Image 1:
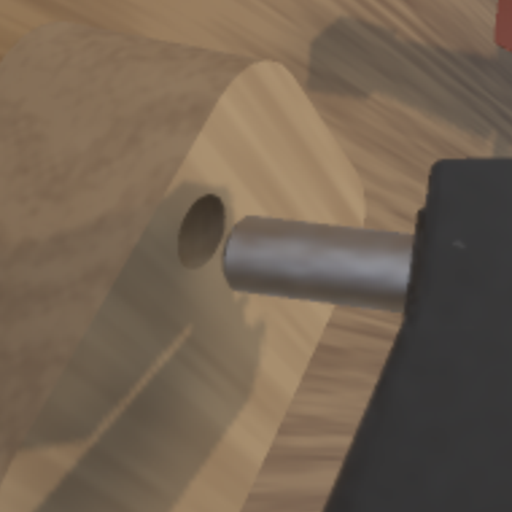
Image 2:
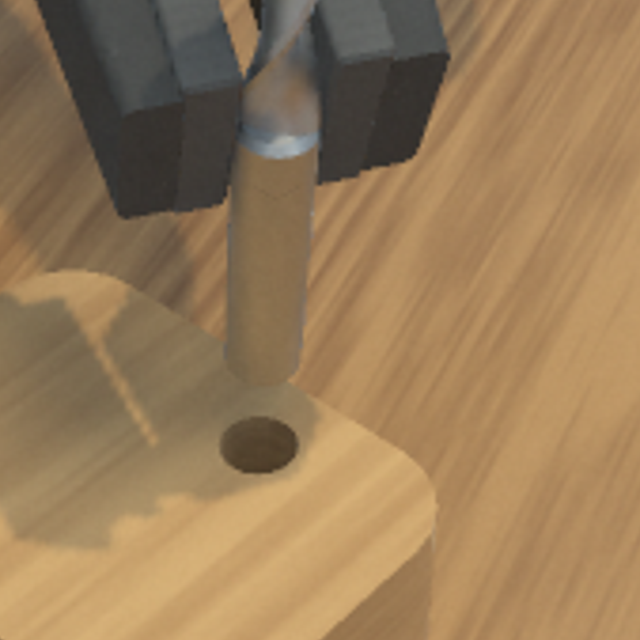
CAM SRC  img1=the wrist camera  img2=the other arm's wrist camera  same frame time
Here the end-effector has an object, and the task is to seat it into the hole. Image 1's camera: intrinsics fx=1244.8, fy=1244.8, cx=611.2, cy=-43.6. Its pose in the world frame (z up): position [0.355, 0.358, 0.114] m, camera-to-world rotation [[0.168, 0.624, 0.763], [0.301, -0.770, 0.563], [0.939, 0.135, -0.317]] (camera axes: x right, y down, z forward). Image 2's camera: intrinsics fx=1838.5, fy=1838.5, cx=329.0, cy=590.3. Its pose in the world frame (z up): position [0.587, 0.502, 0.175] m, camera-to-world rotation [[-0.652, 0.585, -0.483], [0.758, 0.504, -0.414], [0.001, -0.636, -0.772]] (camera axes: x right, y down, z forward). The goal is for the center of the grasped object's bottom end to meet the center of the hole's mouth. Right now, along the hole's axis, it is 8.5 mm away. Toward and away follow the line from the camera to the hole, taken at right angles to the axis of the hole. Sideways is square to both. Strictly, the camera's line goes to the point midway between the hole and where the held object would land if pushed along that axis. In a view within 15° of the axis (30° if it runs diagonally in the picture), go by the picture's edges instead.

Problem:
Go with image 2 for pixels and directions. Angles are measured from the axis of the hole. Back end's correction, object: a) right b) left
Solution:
b

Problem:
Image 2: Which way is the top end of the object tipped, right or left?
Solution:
It's tipped right.

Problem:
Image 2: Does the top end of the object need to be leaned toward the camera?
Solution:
No

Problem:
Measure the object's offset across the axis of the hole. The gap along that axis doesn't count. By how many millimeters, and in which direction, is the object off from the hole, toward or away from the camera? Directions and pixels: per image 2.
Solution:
4.8 mm away from the camera

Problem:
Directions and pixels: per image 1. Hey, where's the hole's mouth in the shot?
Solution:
(202, 231)

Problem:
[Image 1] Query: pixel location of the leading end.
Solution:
(237, 252)

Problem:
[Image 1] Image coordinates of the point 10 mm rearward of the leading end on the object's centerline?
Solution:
(318, 262)

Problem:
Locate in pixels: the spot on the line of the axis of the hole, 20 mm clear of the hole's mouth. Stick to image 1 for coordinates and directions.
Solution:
(346, 267)

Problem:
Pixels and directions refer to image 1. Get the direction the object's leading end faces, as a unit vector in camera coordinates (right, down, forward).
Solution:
[-0.98, -0.06, 0.21]

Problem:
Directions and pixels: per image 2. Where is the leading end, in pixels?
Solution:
(262, 361)

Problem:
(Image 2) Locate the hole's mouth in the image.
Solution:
(258, 445)

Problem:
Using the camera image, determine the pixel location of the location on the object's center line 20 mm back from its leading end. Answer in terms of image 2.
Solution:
(269, 235)

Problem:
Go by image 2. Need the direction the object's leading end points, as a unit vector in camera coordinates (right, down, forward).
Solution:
[-0.07, 0.54, 0.84]

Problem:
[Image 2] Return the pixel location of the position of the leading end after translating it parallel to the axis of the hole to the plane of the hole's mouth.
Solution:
(264, 415)

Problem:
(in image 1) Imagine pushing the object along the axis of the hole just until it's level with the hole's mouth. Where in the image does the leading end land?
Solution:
(176, 236)

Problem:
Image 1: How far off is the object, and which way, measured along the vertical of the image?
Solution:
1.3 mm toward the bottom

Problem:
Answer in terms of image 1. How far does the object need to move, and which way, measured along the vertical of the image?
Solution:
1.3 mm toward the top

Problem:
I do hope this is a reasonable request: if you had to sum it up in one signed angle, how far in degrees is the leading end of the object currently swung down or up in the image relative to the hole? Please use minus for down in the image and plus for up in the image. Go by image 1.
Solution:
-6°

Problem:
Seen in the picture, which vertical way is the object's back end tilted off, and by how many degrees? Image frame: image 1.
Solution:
Up, 6°
